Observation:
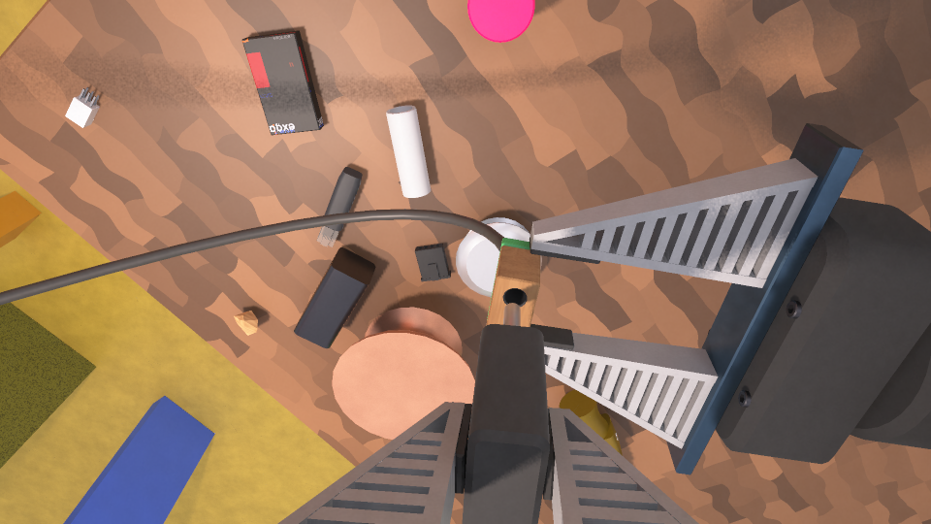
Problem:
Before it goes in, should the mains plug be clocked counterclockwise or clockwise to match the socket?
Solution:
clockwise

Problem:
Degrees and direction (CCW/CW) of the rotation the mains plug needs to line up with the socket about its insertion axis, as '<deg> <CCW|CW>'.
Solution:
5.2 CW

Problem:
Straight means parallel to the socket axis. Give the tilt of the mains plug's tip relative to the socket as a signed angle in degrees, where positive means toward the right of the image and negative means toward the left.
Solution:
-1.7°

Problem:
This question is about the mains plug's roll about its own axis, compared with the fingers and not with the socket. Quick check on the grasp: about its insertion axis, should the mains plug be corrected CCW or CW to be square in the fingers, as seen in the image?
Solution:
CCW

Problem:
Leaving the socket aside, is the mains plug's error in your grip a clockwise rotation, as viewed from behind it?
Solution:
Yes

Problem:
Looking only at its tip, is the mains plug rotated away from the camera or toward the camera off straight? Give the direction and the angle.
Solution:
Away from the camera, 4.4°

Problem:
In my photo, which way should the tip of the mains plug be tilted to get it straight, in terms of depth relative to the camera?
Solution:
Toward the camera
